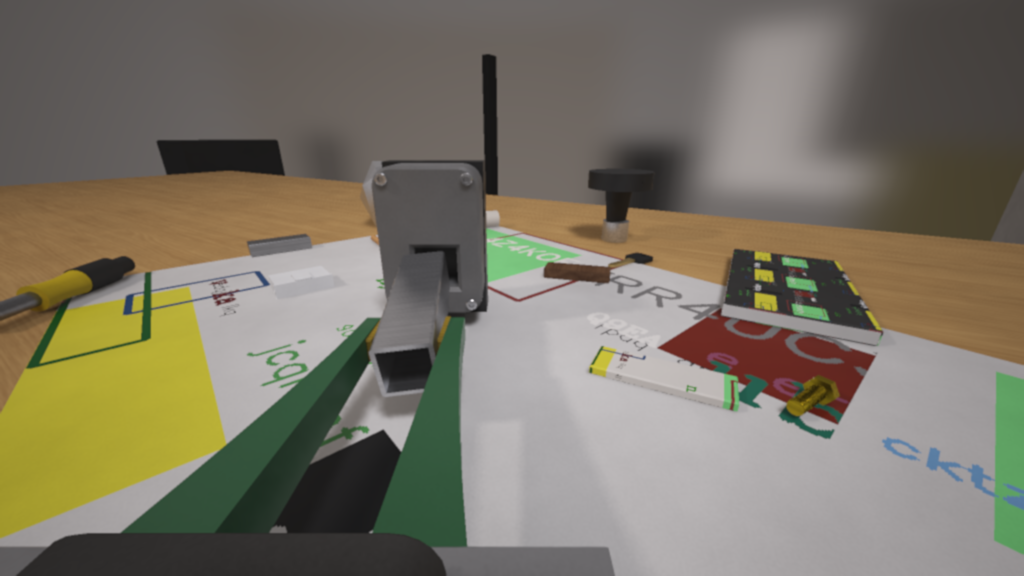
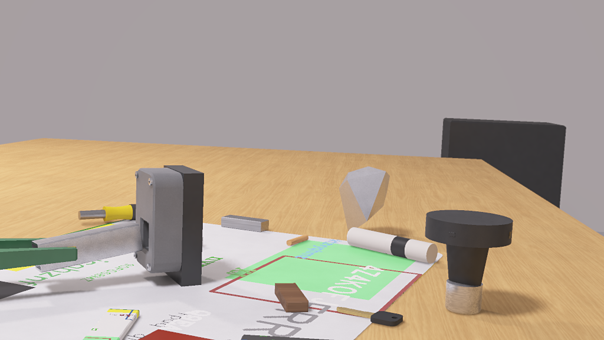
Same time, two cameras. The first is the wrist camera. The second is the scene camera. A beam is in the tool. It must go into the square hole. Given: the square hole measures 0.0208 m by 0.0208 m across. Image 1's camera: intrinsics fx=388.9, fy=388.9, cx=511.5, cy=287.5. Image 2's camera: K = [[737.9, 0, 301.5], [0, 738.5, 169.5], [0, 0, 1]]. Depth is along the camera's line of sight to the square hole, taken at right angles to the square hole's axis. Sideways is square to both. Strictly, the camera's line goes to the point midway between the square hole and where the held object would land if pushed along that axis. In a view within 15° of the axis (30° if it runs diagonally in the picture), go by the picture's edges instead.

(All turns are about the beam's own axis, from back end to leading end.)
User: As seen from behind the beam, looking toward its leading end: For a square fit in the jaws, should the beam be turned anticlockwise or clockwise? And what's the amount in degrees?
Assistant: 4° clockwise

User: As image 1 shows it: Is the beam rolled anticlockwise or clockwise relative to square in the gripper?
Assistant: Anticlockwise
